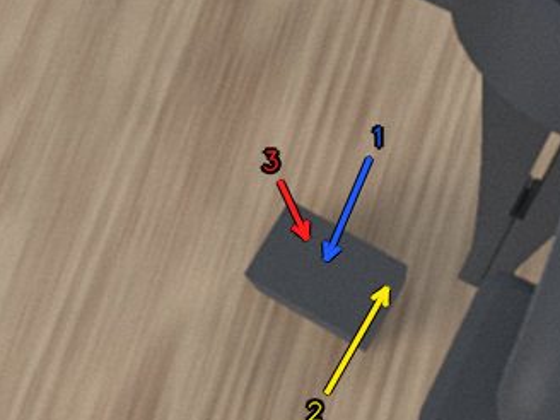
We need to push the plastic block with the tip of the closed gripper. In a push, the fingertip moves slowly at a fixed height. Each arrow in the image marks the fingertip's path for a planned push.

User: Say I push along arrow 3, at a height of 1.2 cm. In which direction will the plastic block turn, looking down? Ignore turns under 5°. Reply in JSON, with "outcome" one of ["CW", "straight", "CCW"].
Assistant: {"outcome": "straight"}
